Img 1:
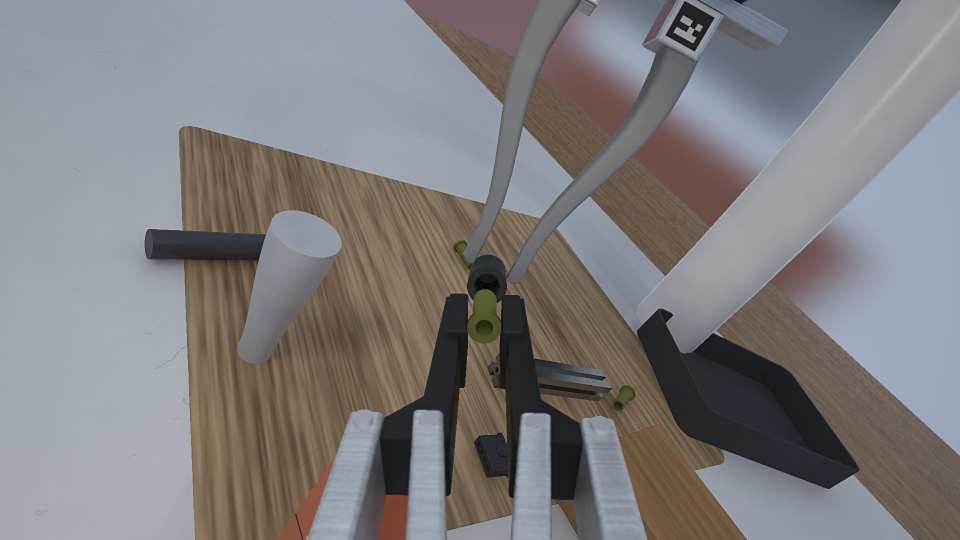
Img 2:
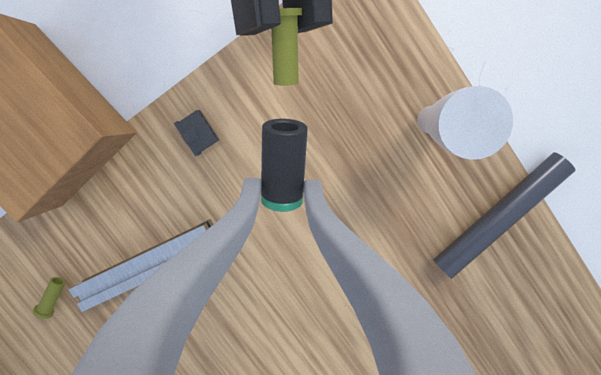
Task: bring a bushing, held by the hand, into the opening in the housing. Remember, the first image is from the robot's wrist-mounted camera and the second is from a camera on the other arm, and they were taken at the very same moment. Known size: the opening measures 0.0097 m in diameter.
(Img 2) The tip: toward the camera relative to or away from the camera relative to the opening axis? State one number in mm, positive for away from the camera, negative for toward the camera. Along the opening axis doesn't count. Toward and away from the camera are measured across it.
1.4
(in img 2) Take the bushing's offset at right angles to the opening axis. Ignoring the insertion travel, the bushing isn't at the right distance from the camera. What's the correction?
Bring it closer to the camera.
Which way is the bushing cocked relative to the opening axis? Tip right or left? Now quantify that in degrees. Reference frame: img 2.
right, 4 degrees
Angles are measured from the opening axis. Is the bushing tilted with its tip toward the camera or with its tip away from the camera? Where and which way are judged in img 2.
It's tilted 6° with its tip toward the camera.
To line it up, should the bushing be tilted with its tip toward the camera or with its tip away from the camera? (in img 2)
Tilt it 6° with its tip away from the camera.
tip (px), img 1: (484, 299)
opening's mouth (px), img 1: (486, 286)
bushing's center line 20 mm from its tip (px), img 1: (484, 323)
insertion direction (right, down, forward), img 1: [0.03, -0.22, 0.98]
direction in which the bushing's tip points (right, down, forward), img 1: [0.01, -0.35, 0.94]
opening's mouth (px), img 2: (284, 125)
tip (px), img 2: (286, 83)
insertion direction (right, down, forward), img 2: [-0.05, 0.88, 0.47]
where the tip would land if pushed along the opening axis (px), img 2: (284, 124)
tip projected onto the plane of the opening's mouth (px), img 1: (485, 290)
